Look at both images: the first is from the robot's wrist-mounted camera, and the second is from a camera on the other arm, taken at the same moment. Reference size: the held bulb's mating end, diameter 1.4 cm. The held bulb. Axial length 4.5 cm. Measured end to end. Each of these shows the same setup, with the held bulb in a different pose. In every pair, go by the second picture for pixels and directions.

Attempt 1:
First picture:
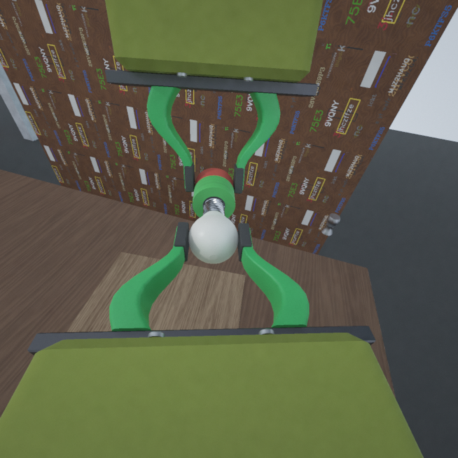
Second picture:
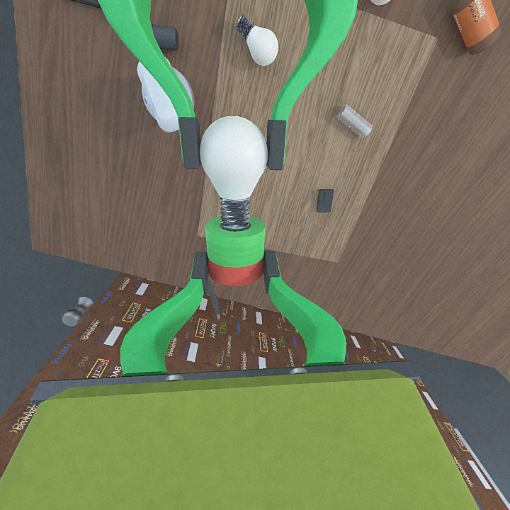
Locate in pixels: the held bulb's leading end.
[235, 224]
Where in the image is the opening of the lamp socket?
[235, 225]

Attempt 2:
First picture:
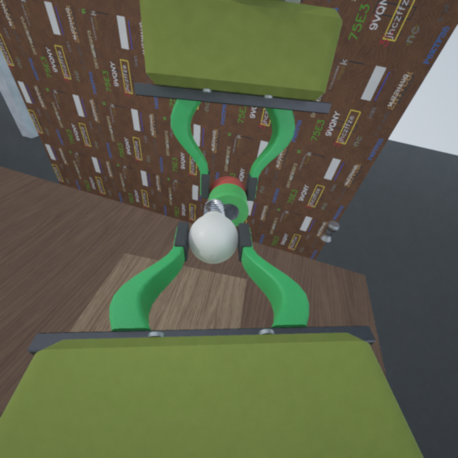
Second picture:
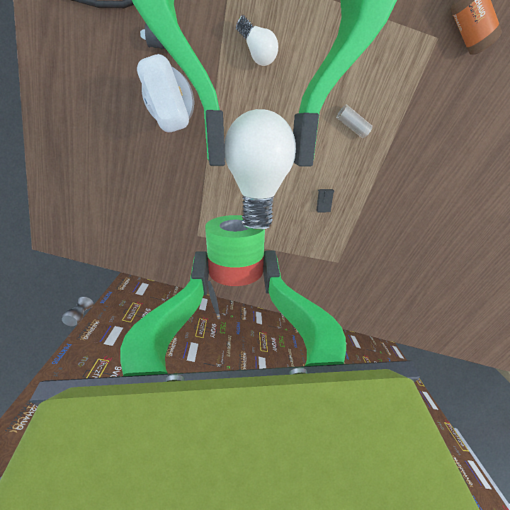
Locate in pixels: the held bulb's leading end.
[257, 224]
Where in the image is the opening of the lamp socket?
[235, 225]

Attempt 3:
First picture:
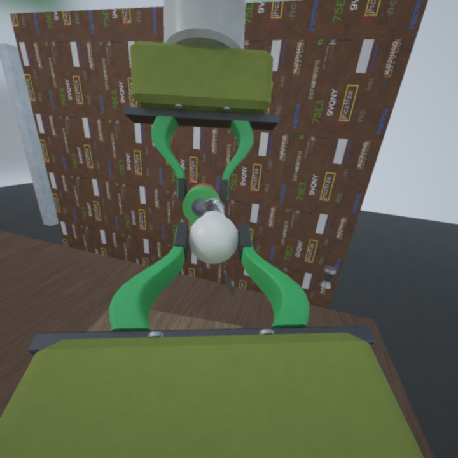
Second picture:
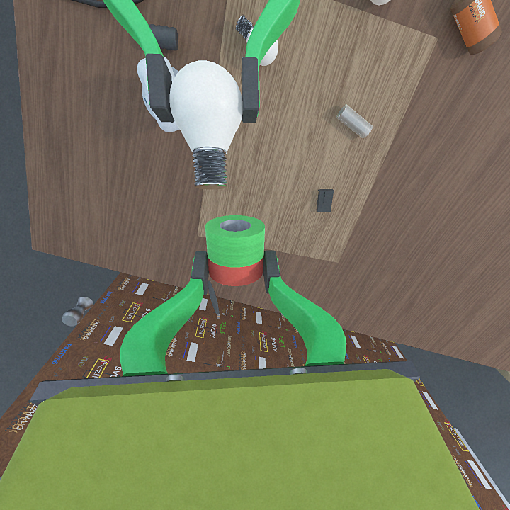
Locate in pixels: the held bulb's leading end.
[211, 187]
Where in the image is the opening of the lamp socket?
[235, 225]

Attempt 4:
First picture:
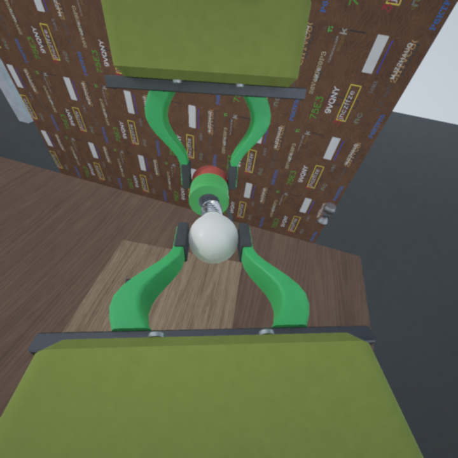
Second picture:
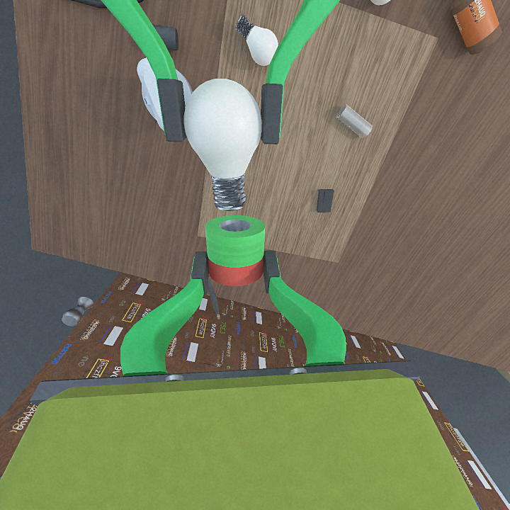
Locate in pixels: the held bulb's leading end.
[230, 204]
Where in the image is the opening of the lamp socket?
[235, 225]

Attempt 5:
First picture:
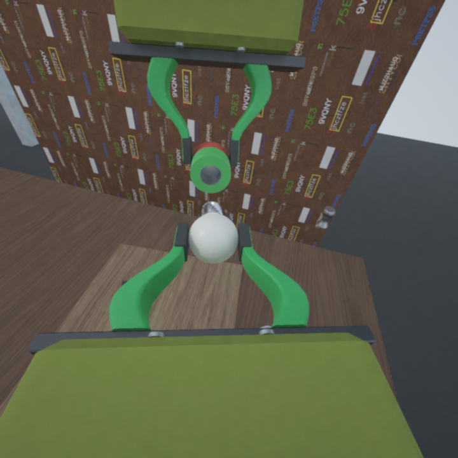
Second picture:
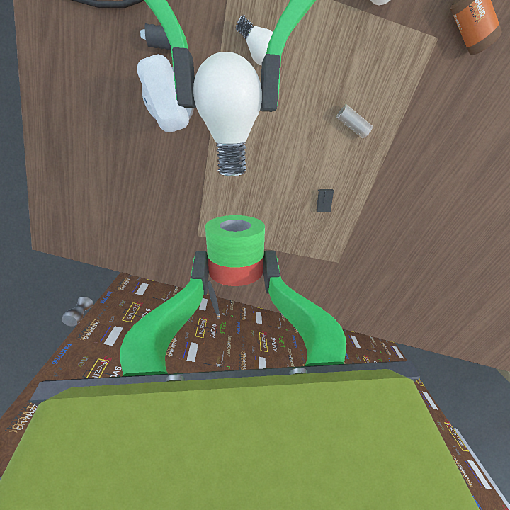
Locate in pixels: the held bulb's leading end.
[232, 172]
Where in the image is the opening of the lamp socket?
[235, 225]

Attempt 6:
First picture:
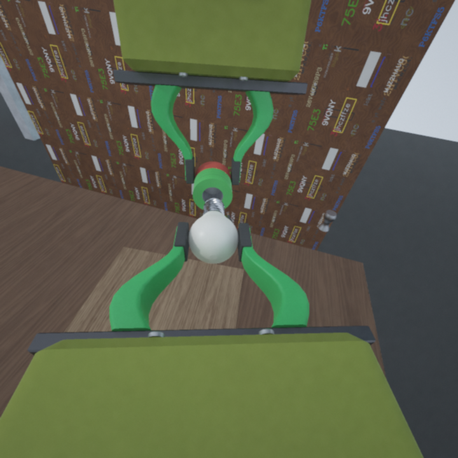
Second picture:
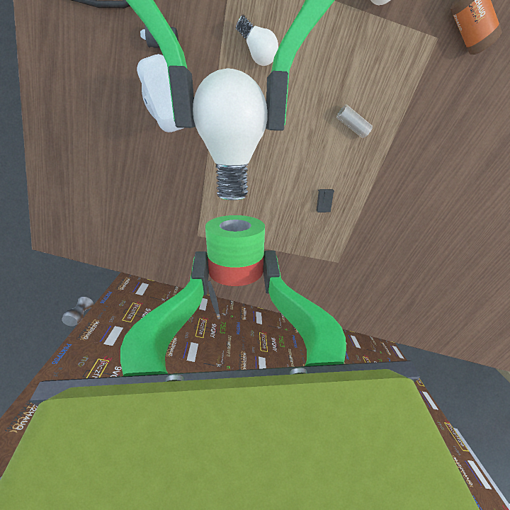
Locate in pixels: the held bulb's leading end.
[232, 196]
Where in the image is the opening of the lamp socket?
[235, 225]
